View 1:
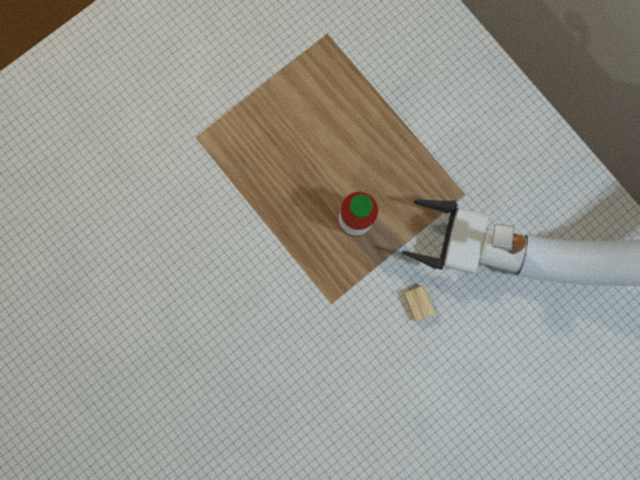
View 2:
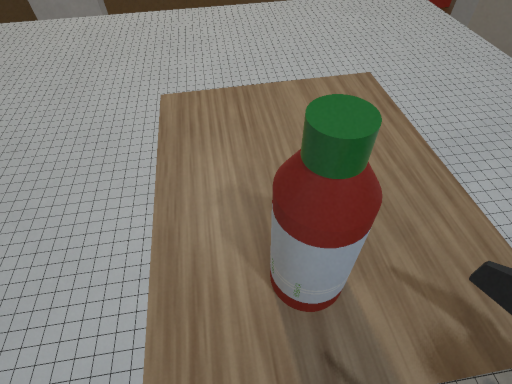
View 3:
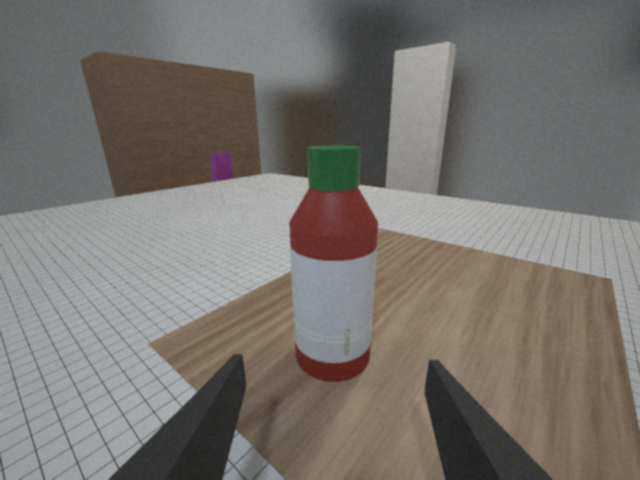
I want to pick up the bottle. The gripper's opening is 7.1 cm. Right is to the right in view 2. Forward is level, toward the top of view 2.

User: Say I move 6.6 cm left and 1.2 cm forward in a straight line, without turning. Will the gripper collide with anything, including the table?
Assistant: Yes
